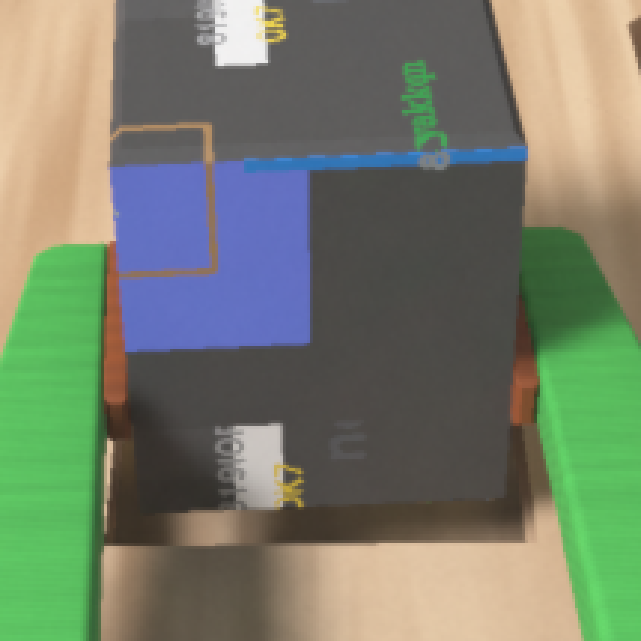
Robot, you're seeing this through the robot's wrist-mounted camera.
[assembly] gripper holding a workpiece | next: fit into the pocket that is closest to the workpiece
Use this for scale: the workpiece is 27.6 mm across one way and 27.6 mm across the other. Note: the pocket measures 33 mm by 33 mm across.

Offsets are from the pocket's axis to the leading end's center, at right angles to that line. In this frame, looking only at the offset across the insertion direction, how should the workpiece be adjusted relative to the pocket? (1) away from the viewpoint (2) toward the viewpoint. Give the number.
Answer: 1
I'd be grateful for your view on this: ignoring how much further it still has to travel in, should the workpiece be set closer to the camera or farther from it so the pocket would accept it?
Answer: farther
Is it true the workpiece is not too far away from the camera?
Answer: Yes
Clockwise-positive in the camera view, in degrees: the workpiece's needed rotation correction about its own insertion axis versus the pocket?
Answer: 3°
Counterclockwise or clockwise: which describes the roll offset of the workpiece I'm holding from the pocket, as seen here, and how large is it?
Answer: Counterclockwise, 3°.
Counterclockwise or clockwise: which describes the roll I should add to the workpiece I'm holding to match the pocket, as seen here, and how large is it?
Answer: Clockwise, 3°.
